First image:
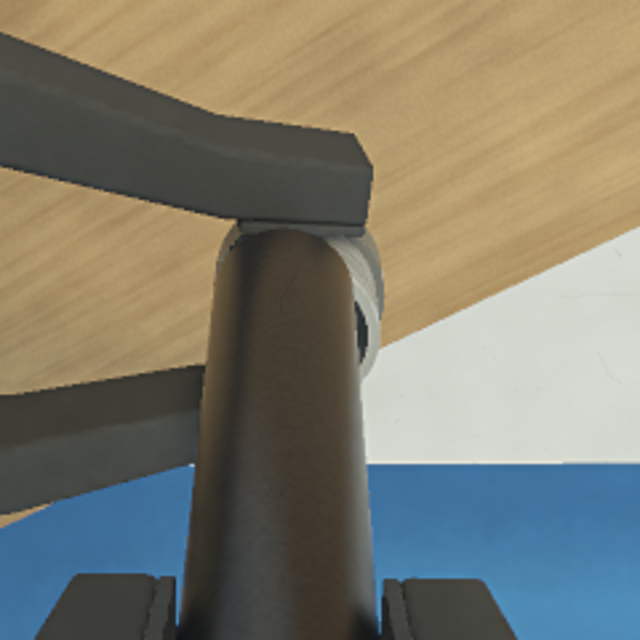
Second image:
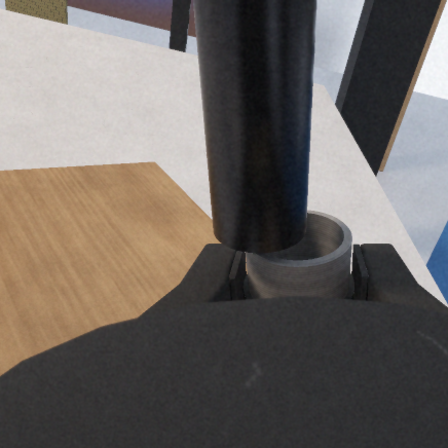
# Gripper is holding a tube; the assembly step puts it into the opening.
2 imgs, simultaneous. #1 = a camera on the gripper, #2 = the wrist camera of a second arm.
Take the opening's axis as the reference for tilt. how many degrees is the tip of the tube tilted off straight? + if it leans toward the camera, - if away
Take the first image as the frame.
+2.3°
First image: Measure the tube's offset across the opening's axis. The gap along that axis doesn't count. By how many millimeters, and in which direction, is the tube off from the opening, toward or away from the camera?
9.2 mm toward the camera
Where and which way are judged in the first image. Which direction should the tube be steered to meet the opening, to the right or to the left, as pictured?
It should be steered to the right.
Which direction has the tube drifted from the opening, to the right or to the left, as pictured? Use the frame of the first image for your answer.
It has drifted to the left.
